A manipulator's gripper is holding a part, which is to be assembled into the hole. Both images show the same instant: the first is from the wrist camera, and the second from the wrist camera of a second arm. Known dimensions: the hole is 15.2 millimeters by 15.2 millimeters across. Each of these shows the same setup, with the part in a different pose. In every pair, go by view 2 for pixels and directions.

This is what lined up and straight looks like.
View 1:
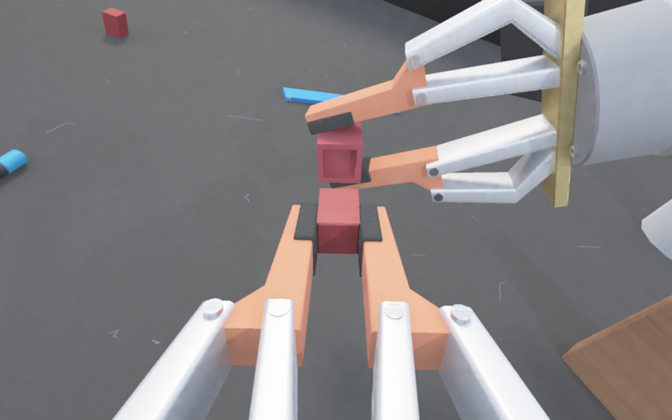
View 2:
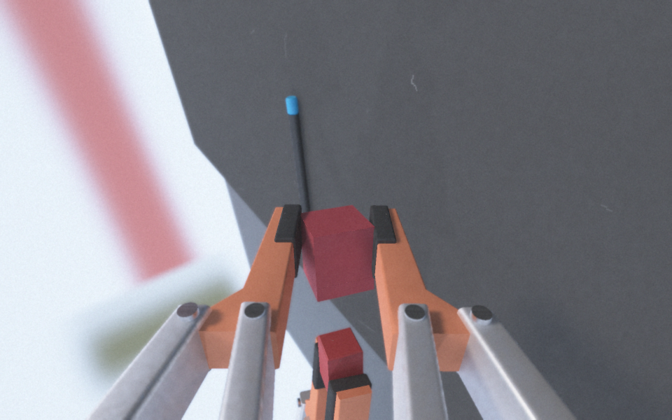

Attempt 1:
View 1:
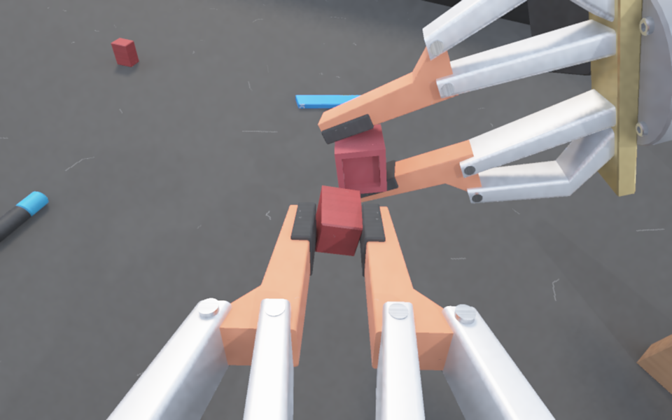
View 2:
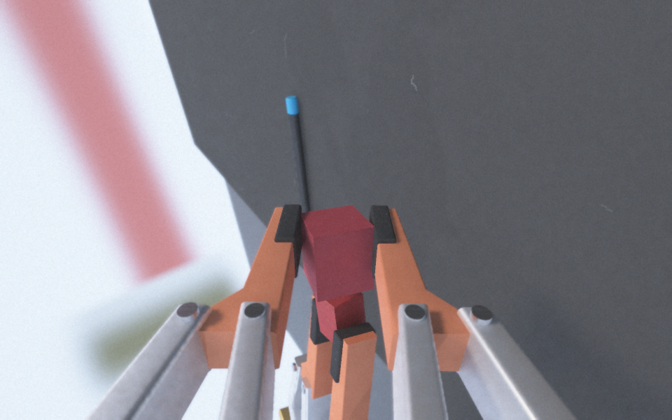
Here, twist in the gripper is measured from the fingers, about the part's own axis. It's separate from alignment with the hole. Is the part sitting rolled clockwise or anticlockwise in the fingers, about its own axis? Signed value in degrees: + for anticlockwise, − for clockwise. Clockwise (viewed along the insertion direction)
-10.5

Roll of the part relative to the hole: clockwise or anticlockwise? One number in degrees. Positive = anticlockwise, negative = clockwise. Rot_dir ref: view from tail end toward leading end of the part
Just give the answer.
-17.6

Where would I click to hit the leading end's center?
x=338, y=292

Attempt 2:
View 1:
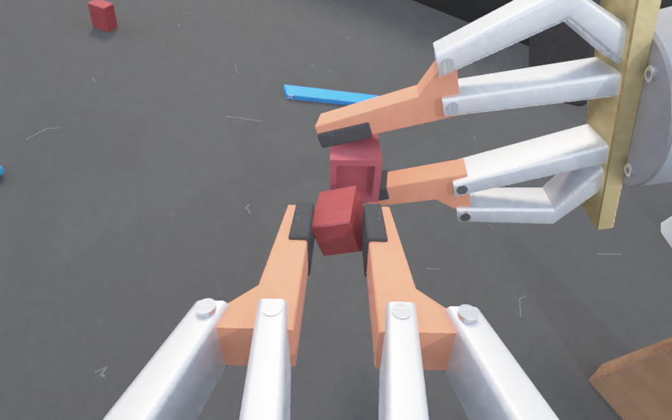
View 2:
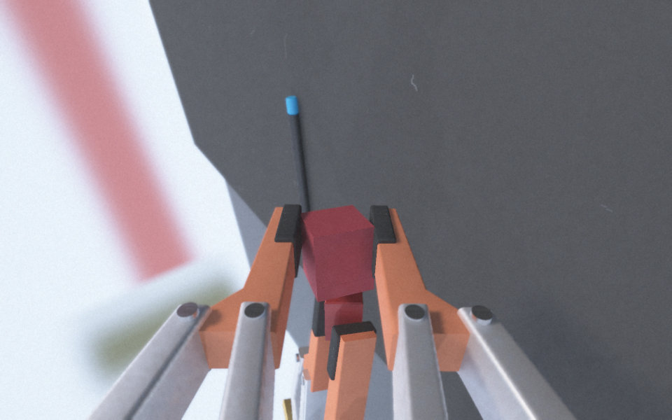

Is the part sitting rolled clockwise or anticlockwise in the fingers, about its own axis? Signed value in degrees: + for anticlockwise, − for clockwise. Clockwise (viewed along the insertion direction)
19.1

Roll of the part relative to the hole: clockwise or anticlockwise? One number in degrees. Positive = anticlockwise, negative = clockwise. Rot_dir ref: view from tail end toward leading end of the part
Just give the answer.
19.1

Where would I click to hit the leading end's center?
x=343, y=289

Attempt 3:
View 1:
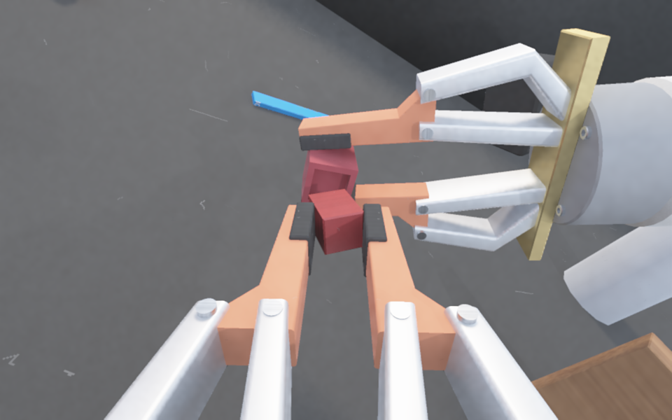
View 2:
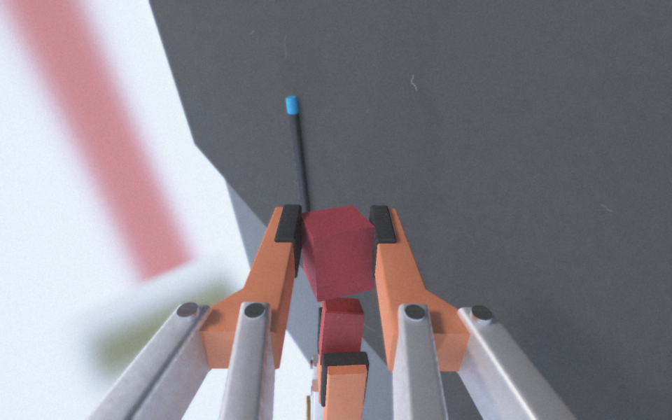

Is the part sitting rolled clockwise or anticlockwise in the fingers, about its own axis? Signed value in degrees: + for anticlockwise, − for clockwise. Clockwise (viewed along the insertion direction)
3.3

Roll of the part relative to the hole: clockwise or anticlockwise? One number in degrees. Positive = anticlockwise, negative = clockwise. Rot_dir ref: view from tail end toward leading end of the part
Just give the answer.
13.9

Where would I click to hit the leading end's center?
x=343, y=304

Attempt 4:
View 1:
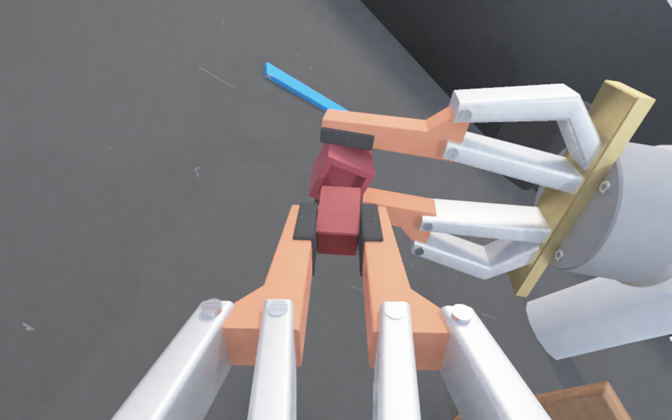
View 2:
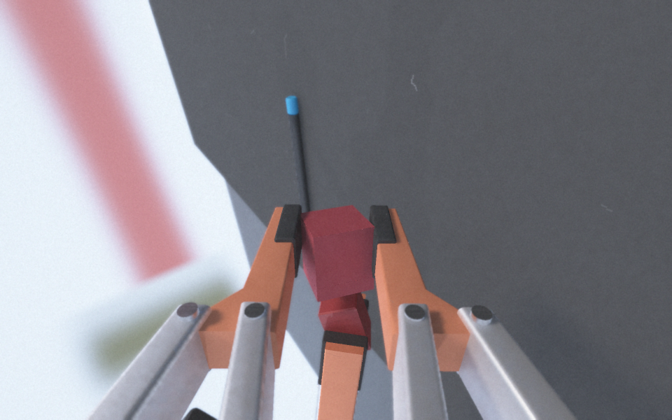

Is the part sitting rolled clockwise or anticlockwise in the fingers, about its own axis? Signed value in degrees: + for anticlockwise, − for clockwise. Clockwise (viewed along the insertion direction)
0.4

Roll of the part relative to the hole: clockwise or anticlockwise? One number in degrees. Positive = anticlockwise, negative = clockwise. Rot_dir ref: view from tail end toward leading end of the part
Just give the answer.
24.0

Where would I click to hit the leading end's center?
x=338, y=297
